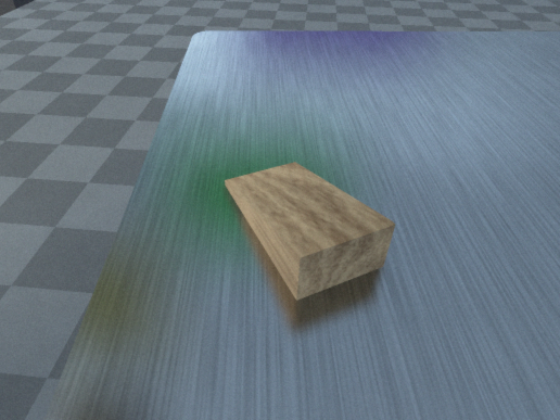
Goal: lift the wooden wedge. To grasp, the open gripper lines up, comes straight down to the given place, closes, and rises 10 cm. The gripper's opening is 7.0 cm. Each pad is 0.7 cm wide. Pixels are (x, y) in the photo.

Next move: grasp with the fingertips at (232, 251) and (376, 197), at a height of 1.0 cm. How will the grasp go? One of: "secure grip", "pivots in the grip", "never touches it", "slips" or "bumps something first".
secure grip
